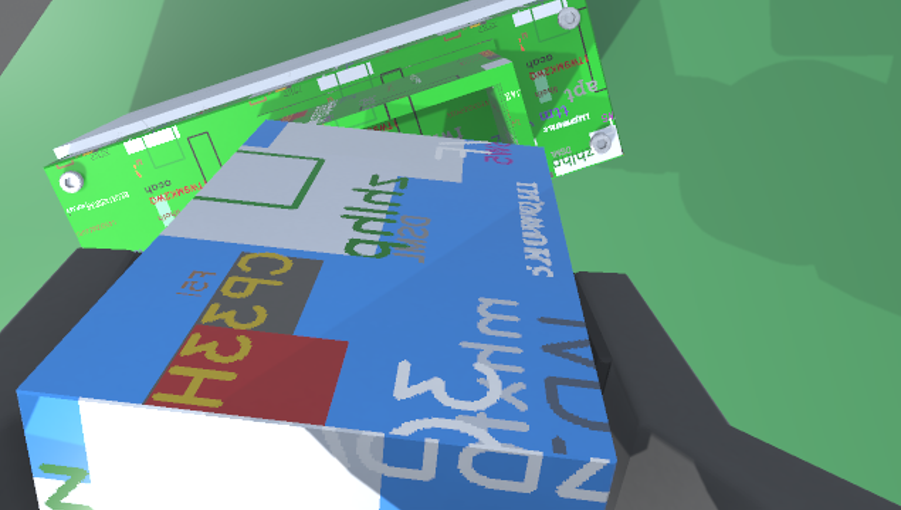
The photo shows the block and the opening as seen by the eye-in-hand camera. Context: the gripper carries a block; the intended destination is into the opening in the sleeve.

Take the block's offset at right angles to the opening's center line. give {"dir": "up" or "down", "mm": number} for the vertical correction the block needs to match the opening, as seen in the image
{"dir": "down", "mm": 5.1}
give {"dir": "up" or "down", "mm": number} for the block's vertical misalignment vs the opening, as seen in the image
{"dir": "up", "mm": 5.1}
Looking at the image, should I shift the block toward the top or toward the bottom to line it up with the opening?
Shift it toward the bottom of the image.
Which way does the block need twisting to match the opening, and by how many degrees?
Counterclockwise, 22°
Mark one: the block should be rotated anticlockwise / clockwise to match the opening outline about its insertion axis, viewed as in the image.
anticlockwise
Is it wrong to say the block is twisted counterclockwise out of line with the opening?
Yes
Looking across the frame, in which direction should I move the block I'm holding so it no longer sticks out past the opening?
To the right.
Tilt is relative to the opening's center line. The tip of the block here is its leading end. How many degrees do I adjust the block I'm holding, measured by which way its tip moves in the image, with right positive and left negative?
-8°
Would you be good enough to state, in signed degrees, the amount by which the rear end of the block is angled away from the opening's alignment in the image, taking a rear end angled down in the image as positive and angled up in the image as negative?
+8°
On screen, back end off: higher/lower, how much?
Lower, 8°
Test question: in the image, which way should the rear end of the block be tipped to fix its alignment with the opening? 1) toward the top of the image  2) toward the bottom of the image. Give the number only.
1
